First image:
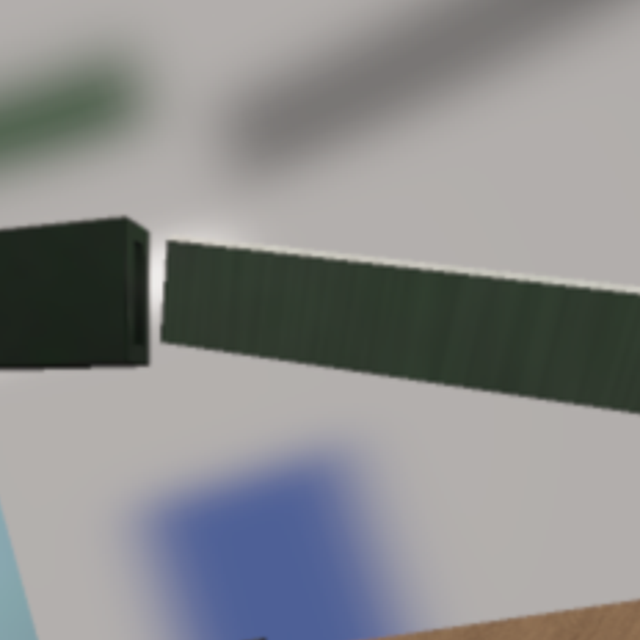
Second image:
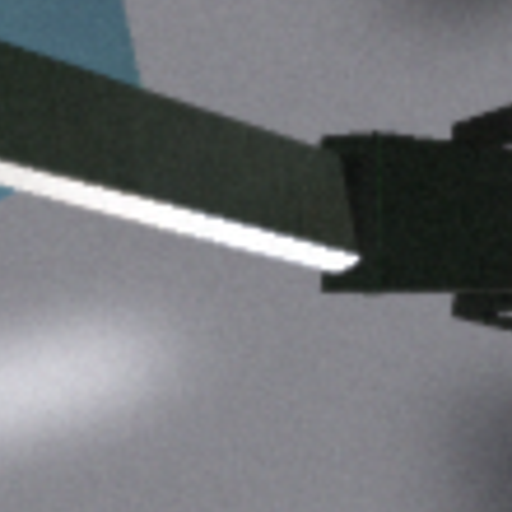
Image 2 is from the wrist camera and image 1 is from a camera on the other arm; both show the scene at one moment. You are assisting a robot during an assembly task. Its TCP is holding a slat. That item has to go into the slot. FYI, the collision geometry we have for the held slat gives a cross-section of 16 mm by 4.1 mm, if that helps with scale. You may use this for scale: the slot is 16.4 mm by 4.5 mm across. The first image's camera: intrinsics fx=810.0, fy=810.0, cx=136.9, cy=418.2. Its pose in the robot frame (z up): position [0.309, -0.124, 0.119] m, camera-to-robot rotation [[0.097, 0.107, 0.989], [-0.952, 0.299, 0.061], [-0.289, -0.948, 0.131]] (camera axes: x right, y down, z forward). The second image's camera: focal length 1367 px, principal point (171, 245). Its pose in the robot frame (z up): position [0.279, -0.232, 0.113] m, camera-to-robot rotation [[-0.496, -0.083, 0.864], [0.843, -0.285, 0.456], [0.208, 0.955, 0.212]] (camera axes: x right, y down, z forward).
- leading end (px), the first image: (166, 289)
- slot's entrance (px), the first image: (139, 293)
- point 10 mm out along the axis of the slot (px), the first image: (199, 289)
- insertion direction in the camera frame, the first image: [-0.93, 0.00, 0.36]
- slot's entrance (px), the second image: (348, 213)
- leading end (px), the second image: (339, 211)
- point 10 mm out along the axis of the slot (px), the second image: (303, 211)
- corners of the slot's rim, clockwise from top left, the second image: (335, 156), (361, 154), (361, 271), (336, 271)
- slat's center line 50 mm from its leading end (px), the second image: (41, 123)
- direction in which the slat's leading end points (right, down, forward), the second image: [0.76, 0.19, 0.63]
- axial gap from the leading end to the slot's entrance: 5 mm
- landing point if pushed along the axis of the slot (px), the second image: (362, 213)
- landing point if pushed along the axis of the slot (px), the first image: (133, 291)
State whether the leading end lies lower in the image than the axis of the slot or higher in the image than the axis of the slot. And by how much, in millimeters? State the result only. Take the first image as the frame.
0 mm
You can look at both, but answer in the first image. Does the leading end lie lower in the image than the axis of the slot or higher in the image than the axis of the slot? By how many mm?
0 mm
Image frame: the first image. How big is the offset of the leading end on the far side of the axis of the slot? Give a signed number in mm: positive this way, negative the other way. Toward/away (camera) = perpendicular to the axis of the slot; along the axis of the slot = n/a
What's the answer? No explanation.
-2
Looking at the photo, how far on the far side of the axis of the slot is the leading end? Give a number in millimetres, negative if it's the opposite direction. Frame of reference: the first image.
-2
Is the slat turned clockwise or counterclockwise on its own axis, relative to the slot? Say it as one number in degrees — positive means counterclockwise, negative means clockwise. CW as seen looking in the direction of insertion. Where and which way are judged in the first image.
21.4
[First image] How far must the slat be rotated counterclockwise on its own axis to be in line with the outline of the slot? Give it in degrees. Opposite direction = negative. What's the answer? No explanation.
-21.4
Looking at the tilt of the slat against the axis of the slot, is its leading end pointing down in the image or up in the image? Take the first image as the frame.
up
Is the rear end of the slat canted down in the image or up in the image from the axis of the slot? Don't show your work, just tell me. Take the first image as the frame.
down
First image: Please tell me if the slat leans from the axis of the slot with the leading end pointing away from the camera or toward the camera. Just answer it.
toward
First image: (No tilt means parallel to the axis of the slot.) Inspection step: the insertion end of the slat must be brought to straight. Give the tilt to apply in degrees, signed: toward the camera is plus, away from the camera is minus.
-4.1°
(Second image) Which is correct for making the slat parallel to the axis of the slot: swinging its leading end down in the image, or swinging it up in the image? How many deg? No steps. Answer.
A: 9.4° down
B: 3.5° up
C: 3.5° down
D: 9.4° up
D
